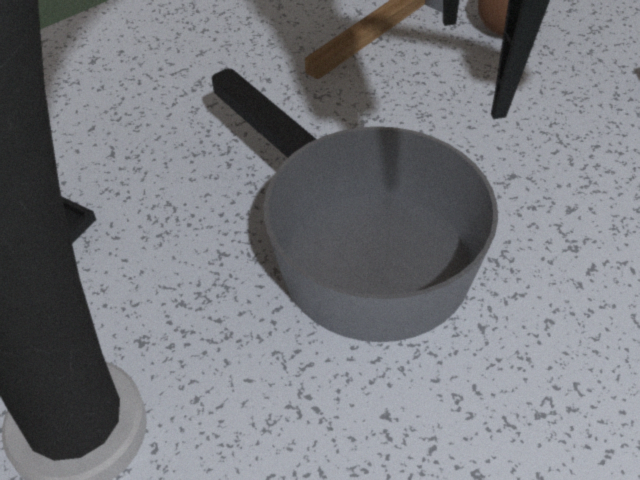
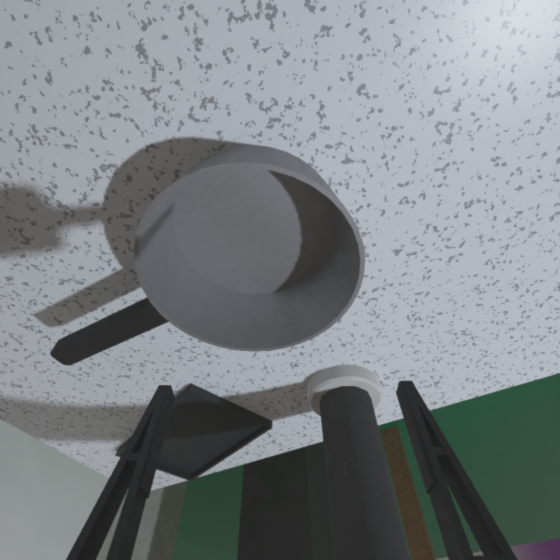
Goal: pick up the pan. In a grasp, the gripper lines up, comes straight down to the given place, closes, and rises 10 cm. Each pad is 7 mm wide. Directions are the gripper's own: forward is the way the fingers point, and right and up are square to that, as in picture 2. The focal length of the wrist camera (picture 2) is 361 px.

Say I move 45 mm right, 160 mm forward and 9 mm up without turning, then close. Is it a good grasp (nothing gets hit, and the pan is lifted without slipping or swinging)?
No

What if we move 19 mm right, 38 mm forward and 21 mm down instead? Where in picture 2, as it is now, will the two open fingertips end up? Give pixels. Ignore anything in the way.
[238, 348] and [408, 345]

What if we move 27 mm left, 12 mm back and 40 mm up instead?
[36, 343] and [335, 337]

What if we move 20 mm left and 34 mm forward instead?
[146, 326] and [332, 322]

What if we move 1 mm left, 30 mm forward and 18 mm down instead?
[194, 358] and [371, 355]

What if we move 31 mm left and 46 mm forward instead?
[130, 309] and [305, 305]

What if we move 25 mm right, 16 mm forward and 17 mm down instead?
[247, 382] and [439, 378]

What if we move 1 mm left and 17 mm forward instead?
[179, 356] and [383, 352]
